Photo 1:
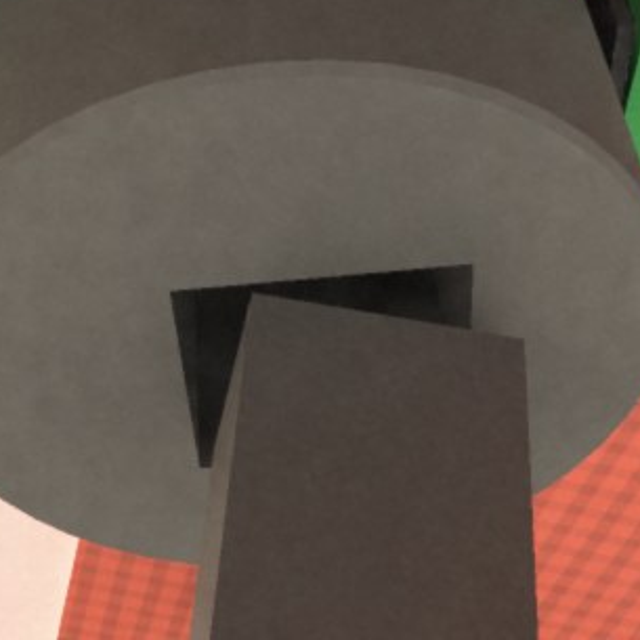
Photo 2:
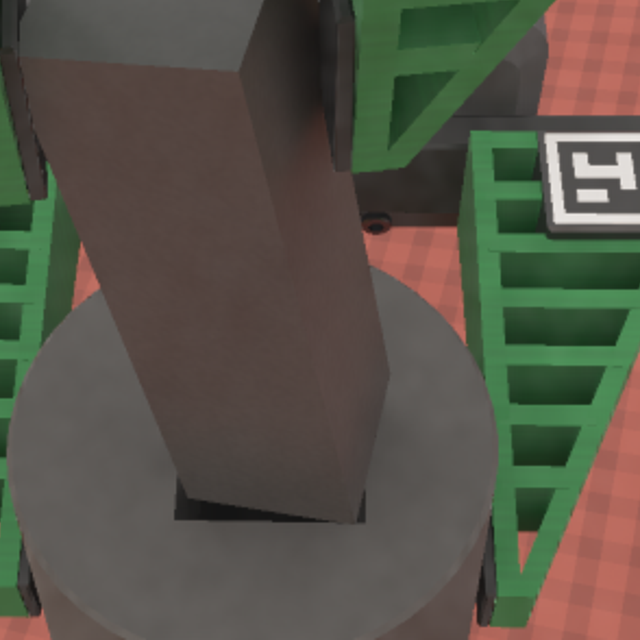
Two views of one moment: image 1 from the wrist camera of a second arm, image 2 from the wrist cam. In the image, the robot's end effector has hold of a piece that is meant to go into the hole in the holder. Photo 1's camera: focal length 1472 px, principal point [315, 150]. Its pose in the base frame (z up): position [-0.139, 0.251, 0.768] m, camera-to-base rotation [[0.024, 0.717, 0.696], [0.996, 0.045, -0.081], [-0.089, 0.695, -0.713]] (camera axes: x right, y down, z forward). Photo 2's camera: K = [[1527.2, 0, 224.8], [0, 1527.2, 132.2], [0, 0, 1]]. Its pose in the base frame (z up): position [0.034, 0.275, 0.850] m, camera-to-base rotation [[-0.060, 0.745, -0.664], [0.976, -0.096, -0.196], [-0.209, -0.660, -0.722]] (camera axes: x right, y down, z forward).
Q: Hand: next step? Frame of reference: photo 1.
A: Swing the piece's tail end 8 degrees right, pivoting on its tip. Twist it 13 degrees counterclockwise, as seen from its tail end. Move the piece 0.22 cm left and 0.08 cm towards the camera. Then guide it straight in.
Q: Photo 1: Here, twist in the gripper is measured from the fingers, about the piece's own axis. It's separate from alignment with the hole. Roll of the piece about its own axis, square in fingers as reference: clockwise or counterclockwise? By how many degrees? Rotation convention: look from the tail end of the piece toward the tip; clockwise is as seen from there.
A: 20 degrees clockwise
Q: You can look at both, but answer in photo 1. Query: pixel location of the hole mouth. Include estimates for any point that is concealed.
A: [327, 372]
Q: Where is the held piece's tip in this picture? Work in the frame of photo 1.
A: [360, 396]
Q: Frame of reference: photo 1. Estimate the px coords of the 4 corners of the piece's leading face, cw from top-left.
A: [252, 292], [524, 338], [455, 486], [214, 448]
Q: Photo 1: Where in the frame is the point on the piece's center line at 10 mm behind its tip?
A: [354, 518]
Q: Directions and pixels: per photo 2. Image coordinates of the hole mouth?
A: [271, 438]
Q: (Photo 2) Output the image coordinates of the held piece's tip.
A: [290, 435]
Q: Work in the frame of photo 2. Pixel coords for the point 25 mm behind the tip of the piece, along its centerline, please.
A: [252, 304]
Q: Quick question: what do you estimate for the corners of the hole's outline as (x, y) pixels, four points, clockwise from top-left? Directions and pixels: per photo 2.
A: [185, 360], [362, 362], [365, 523], [173, 520]
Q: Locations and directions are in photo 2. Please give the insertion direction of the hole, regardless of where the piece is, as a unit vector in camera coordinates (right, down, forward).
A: [0.04, 0.68, 0.73]
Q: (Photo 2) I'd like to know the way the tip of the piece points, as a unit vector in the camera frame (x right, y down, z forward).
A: [0.18, 0.66, 0.73]
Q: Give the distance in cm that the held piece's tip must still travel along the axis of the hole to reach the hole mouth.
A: 0.19 cm
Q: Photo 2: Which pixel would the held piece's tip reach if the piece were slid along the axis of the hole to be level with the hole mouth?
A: [291, 444]
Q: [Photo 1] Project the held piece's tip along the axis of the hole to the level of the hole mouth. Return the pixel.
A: [358, 375]
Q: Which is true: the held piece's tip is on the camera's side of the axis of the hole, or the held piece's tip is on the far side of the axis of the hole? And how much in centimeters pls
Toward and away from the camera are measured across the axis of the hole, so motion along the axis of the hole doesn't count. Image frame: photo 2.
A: 0.08 cm to the camera's side
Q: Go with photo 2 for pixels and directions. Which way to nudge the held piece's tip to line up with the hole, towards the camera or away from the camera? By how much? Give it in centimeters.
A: 0.08 cm away
